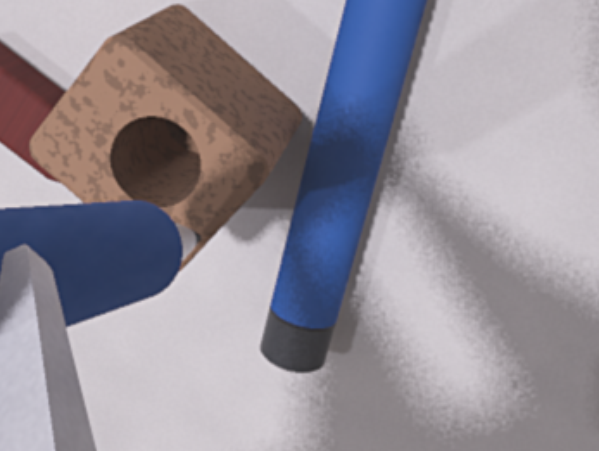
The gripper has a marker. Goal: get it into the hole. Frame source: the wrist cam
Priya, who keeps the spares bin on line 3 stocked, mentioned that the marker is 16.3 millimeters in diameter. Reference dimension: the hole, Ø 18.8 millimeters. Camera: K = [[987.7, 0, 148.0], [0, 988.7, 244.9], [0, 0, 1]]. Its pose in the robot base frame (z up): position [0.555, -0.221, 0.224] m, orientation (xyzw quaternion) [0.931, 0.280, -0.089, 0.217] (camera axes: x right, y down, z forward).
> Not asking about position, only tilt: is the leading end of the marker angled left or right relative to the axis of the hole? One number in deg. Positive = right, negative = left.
2.7
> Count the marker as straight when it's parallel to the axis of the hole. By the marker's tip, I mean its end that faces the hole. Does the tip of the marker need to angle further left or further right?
Further left
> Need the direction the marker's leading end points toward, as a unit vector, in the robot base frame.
[0.19, -0.23, -0.96]
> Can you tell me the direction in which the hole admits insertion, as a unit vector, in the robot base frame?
[0.00, 0.00, -1.00]
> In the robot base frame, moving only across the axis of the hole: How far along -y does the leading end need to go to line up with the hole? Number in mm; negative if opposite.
-7.2
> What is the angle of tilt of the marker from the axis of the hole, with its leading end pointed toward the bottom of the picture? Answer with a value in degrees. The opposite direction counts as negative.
16.9
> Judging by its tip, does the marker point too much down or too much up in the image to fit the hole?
down
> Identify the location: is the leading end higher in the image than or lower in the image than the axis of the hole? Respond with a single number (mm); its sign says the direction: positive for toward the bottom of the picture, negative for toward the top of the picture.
13.9
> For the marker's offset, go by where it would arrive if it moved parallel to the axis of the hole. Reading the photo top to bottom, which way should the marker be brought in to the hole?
Toward the top
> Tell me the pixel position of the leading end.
(197, 237)
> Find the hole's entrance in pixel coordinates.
(154, 162)
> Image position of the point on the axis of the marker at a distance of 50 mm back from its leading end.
(105, 256)
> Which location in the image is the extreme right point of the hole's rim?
(201, 166)
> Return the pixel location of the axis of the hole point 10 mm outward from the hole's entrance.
(139, 177)
